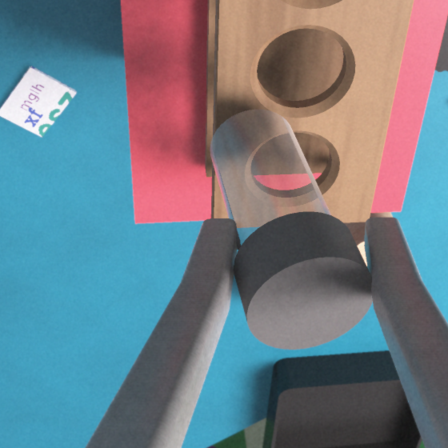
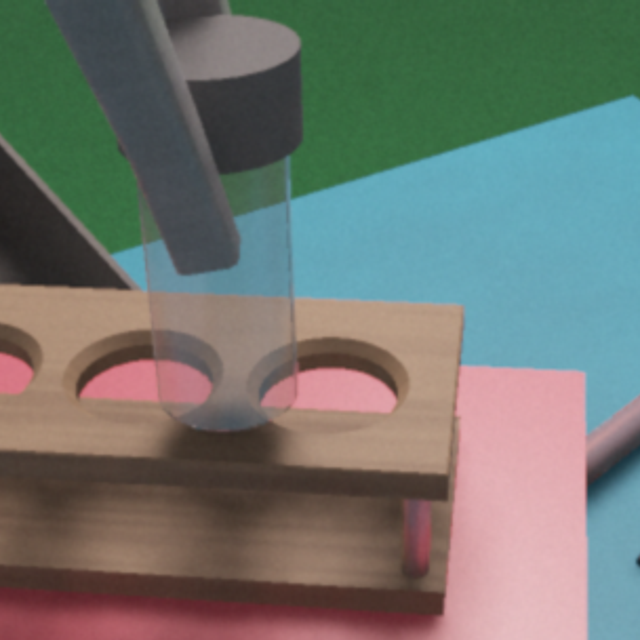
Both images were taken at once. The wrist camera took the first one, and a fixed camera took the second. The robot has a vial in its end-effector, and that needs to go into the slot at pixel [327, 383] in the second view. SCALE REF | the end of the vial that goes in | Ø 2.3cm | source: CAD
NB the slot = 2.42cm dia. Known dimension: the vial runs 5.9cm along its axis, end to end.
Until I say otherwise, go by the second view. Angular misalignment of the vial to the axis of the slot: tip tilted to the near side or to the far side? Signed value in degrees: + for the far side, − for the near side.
-5

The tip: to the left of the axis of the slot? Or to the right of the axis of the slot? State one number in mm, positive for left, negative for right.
16.8

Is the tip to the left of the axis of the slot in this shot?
yes

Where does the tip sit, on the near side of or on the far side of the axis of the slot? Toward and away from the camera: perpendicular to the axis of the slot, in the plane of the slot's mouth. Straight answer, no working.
near side
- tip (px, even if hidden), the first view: (251, 143)
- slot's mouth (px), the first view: (292, 170)
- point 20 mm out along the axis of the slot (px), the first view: (304, 216)
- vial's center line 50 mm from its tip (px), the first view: (301, 276)
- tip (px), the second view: (228, 397)
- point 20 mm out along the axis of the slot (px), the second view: (324, 284)
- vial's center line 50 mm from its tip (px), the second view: (208, 103)
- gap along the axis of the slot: 6.2 mm
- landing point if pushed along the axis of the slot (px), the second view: (231, 427)
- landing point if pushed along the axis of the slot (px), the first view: (249, 130)

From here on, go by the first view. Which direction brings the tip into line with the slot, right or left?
right

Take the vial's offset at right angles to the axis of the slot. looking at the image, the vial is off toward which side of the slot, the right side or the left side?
the left side

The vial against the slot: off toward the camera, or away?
toward the camera

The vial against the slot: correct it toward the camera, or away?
away
